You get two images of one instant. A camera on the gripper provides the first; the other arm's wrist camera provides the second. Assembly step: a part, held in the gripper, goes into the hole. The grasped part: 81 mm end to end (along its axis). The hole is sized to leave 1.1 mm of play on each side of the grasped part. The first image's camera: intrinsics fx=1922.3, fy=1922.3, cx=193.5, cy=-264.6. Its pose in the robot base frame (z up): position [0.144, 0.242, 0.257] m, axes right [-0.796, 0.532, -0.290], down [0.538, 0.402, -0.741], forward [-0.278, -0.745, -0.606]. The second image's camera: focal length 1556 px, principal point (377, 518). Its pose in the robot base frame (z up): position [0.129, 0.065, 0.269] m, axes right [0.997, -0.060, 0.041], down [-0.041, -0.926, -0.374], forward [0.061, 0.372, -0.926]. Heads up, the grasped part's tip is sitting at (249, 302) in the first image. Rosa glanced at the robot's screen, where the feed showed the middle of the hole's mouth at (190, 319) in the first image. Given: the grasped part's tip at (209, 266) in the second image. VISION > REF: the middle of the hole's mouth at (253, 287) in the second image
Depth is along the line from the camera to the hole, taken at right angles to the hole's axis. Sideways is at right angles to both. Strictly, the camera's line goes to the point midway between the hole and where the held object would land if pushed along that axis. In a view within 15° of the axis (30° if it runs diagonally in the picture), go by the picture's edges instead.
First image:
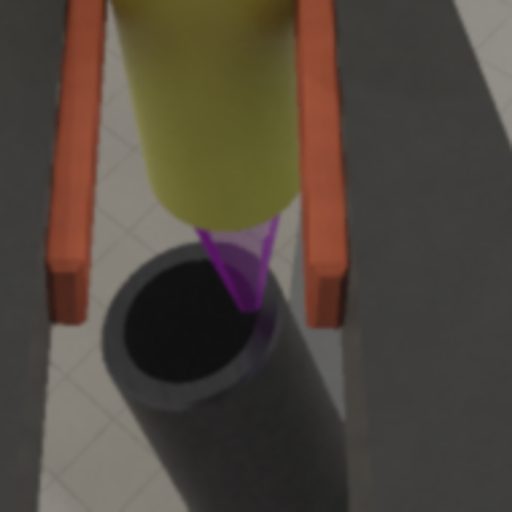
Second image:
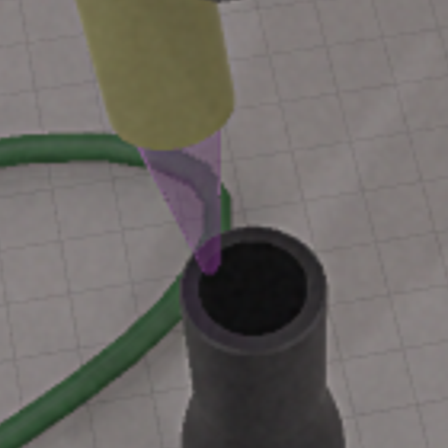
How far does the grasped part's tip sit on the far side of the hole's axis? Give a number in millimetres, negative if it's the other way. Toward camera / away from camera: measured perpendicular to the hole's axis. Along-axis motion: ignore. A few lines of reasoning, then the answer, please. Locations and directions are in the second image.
The second image: bottom at (209, 266), hole at (253, 287)
The first image: bottom at (249, 302), hole at (190, 319)
Let g be the gap along the axis, d the offset away from the second image's camera, and s the offset to the right in the second image
s ≈ -4.2 mm
In the second image it looks 2.4 mm out along the axis: 0.51 g + 0.86 d + 0.02 s = 2.4
In the first image it looks -1.1 mm out along the axis: 0.61 g - 0.77 d - 0.18 s = -1.1
Solving: g = 0.3 mm, d = 2.7 mm
Answer: +2.7
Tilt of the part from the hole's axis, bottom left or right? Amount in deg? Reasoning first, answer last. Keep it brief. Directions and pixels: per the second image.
Bottom at (209, 266)
30 mm back along its center line: (153, 27)
If it were straight, that would be at (188, 80)
The difference has a component of 31.4 px left
At about 11.8 px/mm, that's 31.4 / 11.8 = 2.7 mm
Its top leans asin(2.7 / 30) = 5° that way, so its bottom points right
Answer: right, 5 degrees
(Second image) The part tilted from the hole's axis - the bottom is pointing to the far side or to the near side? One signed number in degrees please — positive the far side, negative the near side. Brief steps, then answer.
If it were straight, the part would be seen about 31° from end-on
It's seen about 44° from end-on
Its top leans 44 - 31 = 13° to the far side, so its bottom points to the near side
Answer: -13
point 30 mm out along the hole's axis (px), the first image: (65, 80)
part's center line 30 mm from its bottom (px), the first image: (217, 90)
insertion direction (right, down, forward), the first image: [0.29, 0.74, 0.61]
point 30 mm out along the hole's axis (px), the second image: (241, 105)
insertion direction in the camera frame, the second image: [-0.04, 0.37, 0.93]
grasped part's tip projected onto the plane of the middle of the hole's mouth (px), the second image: (209, 268)
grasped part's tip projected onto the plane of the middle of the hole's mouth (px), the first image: (250, 304)
